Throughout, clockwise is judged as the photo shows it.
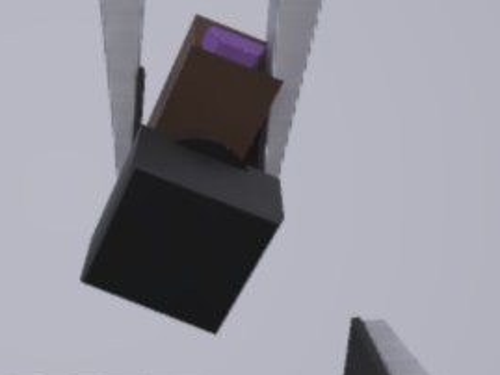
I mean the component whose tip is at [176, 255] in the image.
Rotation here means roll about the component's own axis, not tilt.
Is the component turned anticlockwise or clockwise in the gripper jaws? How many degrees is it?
clockwise, 19°
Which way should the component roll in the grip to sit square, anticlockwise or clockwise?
anticlockwise
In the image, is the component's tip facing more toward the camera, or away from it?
toward
